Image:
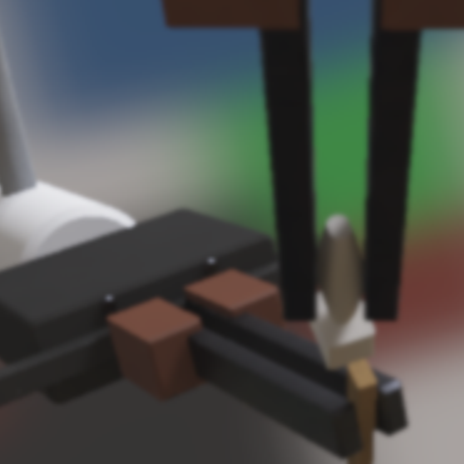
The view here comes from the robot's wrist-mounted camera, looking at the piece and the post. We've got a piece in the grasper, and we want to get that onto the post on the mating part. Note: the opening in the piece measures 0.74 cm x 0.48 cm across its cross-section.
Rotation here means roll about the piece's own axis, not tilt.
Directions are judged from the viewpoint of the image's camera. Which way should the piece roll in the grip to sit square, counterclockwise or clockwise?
clockwise
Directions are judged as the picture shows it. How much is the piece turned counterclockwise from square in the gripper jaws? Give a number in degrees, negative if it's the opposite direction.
+20
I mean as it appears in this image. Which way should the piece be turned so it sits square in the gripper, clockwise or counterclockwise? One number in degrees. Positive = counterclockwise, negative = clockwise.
-20
